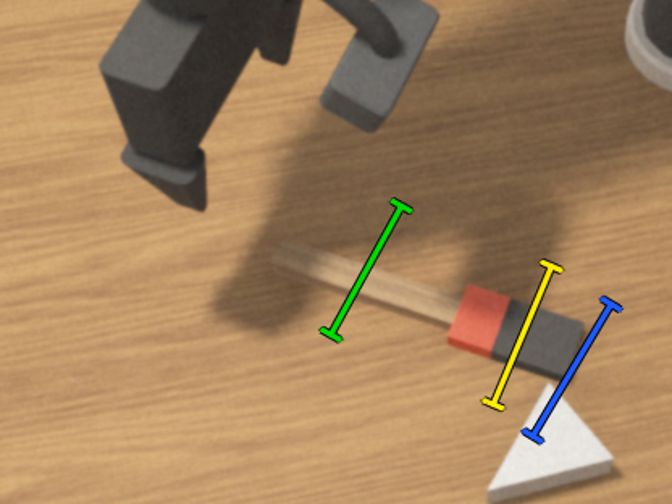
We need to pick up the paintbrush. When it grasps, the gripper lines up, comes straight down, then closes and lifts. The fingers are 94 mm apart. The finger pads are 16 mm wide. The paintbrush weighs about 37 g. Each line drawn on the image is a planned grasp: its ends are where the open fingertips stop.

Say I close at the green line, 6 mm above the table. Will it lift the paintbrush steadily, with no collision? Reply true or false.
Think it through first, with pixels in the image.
Open fingertips: (330, 334) and (401, 206)
Way in: clear.
The fingers overlap it by 6 mm from their tips.
Width at the pads: 17 mm
Once gripped, the pads press on it head-on.
Weight: about 37 g
Center of mass: (445, 310), 54 mm horizontally from the middle of where it's gripped
The pads can hold that.
Answer: true
